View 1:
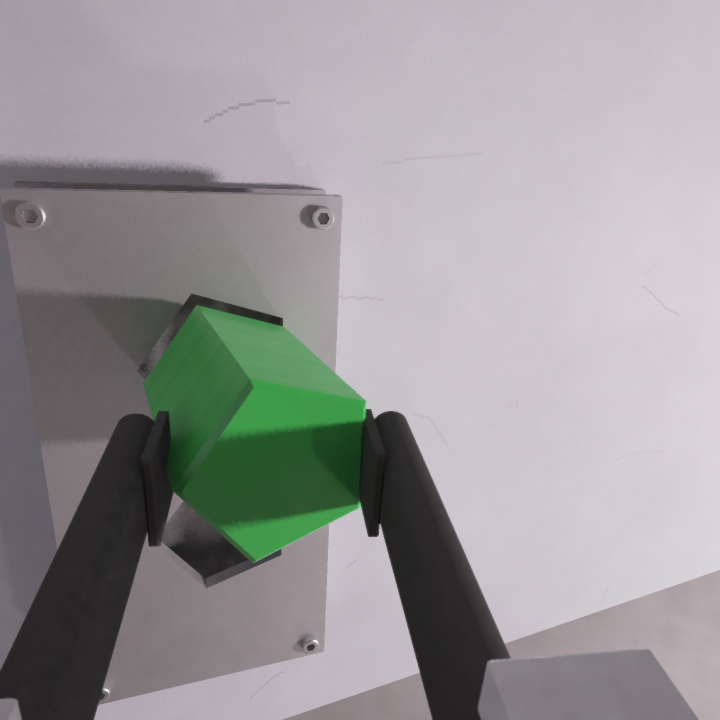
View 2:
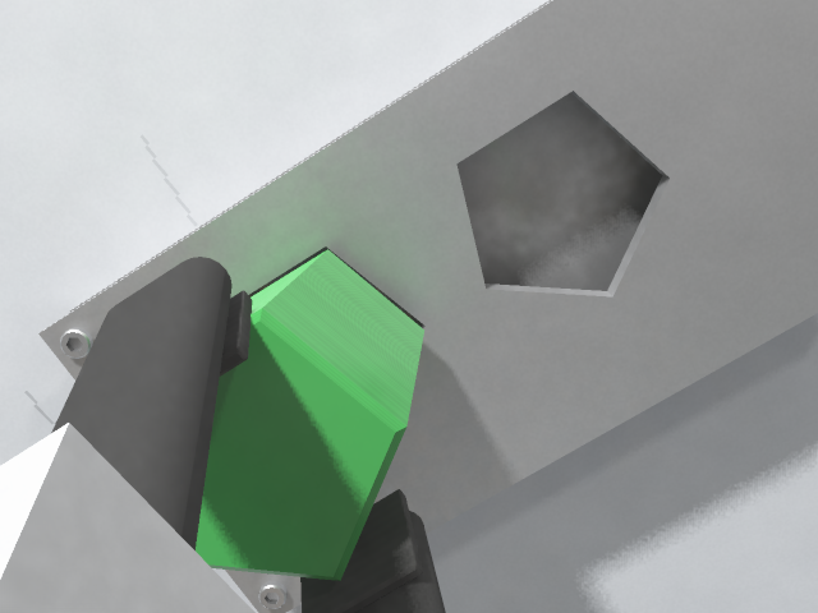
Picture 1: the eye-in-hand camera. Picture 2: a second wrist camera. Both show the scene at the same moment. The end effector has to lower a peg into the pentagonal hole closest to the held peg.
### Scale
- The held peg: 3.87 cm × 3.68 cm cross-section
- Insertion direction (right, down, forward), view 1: [-0.32, -0.35, 0.88]
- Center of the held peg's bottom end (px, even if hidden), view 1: (223, 373)

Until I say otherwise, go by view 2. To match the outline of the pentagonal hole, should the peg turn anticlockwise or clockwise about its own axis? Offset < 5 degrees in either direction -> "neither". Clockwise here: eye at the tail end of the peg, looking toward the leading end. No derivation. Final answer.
neither

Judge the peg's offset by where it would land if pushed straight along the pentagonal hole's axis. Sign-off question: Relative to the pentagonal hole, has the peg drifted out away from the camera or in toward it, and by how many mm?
In toward the camera, 1.1 mm

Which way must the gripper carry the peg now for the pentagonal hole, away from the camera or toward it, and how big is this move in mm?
Away from the camera, 1.1 mm.
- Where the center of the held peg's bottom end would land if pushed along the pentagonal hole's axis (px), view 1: (221, 368)
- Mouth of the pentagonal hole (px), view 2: (321, 351)

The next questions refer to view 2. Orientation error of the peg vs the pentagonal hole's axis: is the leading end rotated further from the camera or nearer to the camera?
Further
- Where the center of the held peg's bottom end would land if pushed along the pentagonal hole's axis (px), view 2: (324, 346)
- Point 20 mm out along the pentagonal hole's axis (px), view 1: (229, 395)
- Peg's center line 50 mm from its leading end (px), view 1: (277, 460)

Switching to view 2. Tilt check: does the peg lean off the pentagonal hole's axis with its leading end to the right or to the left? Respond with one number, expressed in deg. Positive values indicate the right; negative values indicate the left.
5

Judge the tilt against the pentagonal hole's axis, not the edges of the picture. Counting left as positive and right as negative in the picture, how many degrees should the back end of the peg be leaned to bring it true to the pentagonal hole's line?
-5°
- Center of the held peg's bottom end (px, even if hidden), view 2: (323, 351)
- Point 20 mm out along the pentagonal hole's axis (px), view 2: (311, 387)
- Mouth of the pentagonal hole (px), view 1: (220, 365)

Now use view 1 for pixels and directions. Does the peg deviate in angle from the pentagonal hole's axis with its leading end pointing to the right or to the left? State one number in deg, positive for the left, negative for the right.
6

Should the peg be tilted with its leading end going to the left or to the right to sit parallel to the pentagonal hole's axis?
Right

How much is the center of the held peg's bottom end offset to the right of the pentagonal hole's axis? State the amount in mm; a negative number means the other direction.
0.1
